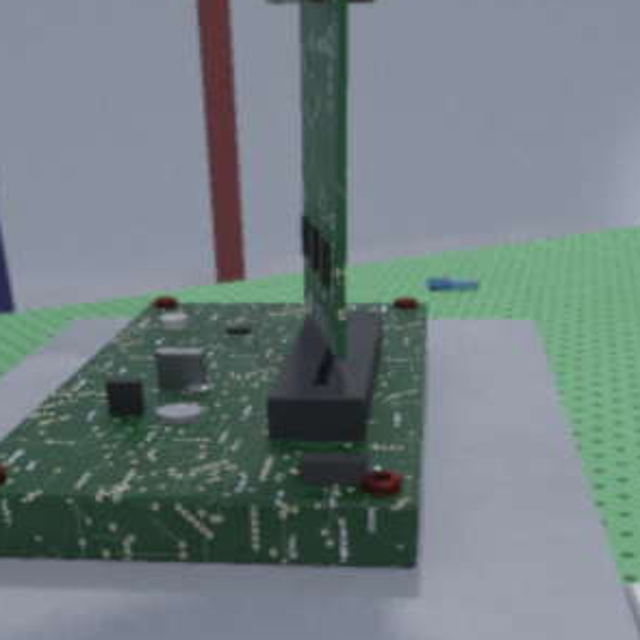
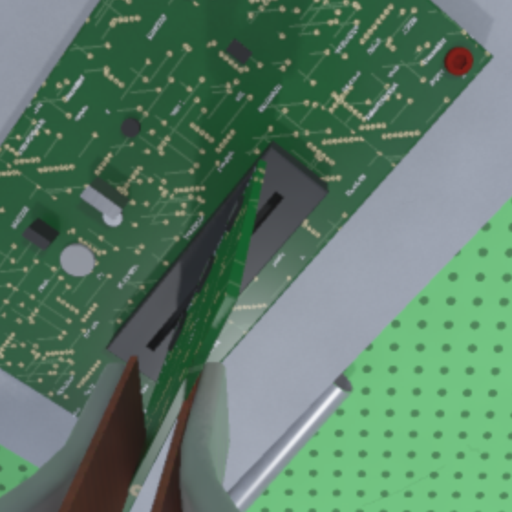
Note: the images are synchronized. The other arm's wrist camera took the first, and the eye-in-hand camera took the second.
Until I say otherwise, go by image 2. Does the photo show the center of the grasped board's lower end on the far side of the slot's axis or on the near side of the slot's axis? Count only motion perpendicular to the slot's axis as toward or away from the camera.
Near side
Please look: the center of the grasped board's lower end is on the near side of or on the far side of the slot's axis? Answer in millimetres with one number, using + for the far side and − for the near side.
-5.7
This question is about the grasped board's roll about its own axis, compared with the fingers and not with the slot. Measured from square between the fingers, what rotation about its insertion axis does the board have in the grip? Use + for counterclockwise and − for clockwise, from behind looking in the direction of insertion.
-27°
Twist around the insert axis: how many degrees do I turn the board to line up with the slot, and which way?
13°, clockwise
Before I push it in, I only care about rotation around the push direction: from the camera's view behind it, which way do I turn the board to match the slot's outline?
Clockwise
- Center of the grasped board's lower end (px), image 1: [322, 327]
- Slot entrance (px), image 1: [332, 348]
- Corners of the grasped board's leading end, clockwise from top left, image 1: [304, 301], [312, 301], [345, 359], [336, 360]
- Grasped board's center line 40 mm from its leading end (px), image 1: [321, 74]
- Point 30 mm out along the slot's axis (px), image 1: [330, 163]
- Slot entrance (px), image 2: [212, 274]
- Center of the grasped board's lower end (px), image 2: [216, 256]
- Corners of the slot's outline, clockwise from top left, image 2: [275, 190], [284, 197], [153, 352], [145, 346]
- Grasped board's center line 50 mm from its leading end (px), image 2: [171, 398]
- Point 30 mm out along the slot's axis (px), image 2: [187, 346]
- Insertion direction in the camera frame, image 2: [0.00, -0.32, 0.95]
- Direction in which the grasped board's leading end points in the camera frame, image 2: [-0.01, -0.32, 0.95]
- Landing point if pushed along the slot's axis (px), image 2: [218, 252]
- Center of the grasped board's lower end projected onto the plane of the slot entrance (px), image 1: [323, 341]
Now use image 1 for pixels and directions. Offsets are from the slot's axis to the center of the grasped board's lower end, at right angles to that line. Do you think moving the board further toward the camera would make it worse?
No
